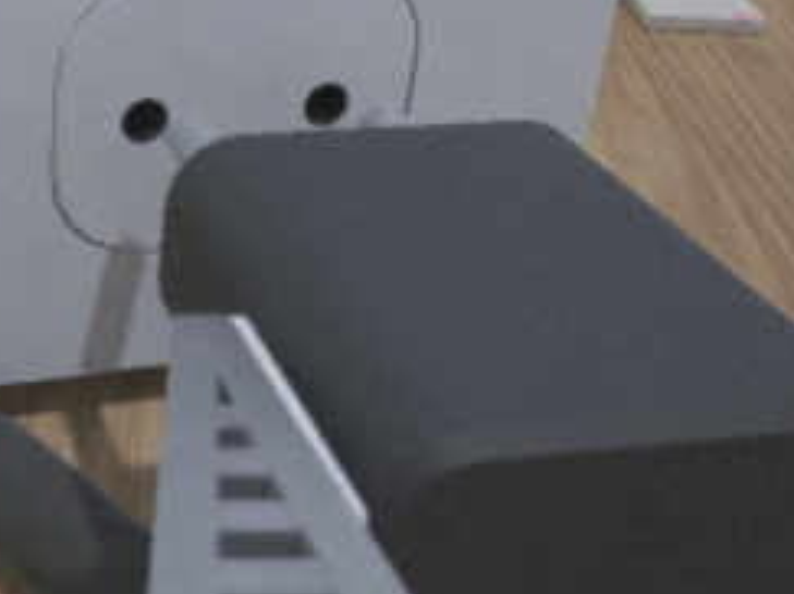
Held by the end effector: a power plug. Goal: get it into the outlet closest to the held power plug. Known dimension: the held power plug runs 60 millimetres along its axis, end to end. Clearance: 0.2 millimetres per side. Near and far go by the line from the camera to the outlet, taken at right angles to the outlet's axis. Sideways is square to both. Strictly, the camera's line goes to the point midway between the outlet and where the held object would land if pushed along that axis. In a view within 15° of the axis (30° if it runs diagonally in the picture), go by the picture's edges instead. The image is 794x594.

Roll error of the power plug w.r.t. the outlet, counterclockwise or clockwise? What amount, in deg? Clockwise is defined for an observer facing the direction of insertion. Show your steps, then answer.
Across its tip, its midline runs from (162, 131) to (397, 119)
Matched to the outlet, that would run from (162, 133) to (397, 117)
So it's rolled about 1° clockwise
=> Clockwise, 1°
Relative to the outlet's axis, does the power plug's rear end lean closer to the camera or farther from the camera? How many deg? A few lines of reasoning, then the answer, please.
If it were straight, the power plug would be seen about 36° from end-on
It's seen about 33° from end-on
Its rear end leans 36 - 33 = 3° closer to the camera, so its tip points farther from the camera
=> Closer, 3°
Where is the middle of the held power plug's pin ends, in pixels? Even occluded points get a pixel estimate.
(281, 125)
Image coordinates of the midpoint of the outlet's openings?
(236, 112)
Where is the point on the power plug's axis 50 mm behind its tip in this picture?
(554, 445)
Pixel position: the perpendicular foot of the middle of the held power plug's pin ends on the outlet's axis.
(264, 143)
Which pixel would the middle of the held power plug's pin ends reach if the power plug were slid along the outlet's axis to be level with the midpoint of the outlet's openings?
(252, 95)
